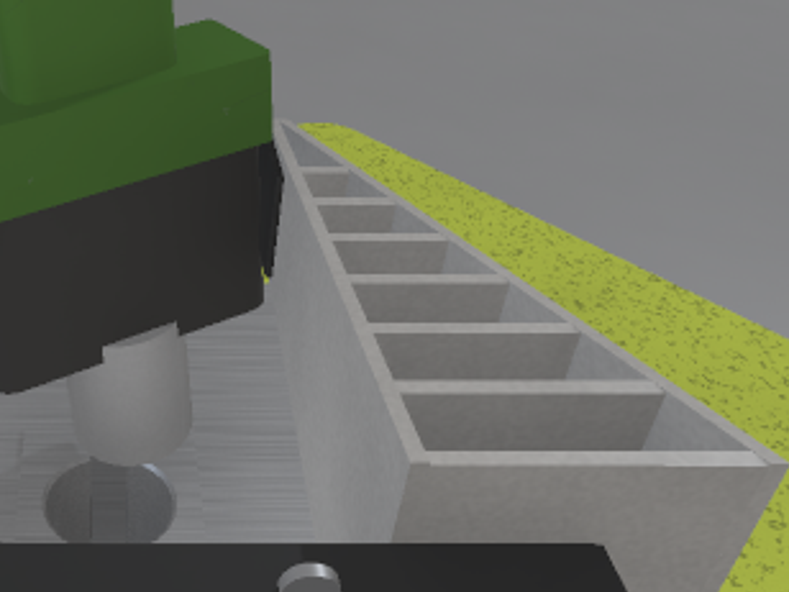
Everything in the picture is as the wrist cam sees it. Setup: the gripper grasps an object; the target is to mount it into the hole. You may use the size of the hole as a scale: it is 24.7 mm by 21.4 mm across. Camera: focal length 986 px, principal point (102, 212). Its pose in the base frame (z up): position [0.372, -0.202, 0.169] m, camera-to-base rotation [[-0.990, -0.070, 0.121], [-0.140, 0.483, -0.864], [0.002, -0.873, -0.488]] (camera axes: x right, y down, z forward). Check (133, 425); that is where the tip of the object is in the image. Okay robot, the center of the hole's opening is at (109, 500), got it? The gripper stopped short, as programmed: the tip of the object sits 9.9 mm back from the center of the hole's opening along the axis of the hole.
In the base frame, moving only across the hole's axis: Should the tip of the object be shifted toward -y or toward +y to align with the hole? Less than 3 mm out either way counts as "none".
+y
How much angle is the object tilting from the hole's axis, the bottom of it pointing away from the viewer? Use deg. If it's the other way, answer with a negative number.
0.4
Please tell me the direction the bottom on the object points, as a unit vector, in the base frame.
[-0.11, -0.02, -0.99]
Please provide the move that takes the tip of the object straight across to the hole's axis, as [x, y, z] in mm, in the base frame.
[3.0, 7.9, 0.0]
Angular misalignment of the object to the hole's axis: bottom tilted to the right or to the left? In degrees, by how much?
right, 6.6°
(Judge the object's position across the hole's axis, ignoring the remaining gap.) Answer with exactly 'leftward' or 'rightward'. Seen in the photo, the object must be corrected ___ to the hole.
leftward
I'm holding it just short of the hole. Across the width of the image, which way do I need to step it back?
To the left.
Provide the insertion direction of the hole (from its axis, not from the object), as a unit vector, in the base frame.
[0.00, 0.00, -1.00]
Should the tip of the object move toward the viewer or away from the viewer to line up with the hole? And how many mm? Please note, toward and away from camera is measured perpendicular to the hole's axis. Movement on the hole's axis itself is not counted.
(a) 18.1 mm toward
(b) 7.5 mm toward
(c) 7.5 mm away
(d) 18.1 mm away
b
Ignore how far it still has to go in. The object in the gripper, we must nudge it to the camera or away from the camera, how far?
To the camera, 7.5 mm.
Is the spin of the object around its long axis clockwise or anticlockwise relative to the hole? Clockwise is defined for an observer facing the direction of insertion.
anticlockwise
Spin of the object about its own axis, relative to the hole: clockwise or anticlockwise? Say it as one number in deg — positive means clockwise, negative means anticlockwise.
-22.7
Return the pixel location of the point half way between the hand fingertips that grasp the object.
(101, 167)
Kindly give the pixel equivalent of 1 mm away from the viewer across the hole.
4.4
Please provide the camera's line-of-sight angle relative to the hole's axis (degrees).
44.5°
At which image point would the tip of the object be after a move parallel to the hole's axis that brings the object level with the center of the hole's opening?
(132, 469)
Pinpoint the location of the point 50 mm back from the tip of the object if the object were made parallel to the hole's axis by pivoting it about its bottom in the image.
(139, 161)
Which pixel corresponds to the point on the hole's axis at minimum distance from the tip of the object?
(110, 456)
